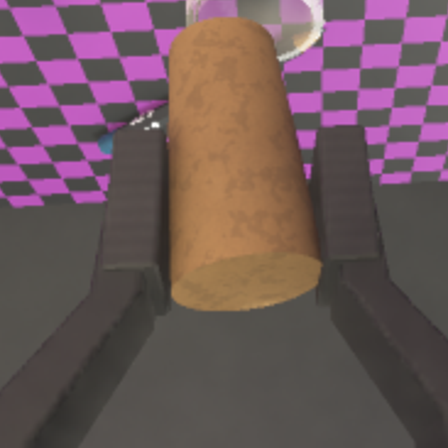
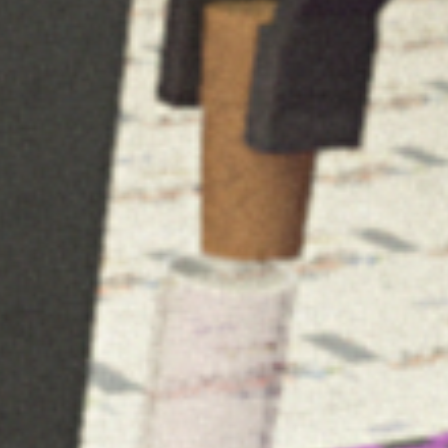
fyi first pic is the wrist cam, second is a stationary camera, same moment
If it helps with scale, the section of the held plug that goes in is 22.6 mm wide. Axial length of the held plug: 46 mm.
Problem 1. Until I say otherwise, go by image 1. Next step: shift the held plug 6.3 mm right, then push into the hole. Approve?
Not yet. Swing the held plug's back end 6° left, pivoting on its tip. Then make that move, and guide it straight in.
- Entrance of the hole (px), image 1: (255, 25)
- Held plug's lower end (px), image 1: (222, 50)
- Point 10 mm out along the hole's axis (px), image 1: (256, 66)
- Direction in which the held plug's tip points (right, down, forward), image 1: [-0.18, -0.81, 0.56]
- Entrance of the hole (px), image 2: (228, 271)
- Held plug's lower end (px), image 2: (250, 251)
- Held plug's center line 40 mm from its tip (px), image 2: (268, 40)
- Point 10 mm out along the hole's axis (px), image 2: (235, 221)
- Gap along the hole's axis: 5.9 mm
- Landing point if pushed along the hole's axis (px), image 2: (246, 281)
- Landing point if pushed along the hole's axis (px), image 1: (222, 25)
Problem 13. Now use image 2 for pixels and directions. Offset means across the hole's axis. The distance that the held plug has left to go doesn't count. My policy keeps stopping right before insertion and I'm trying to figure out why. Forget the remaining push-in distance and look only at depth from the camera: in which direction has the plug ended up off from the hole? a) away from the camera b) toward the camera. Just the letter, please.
b
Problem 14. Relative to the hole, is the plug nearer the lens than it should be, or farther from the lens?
Nearer
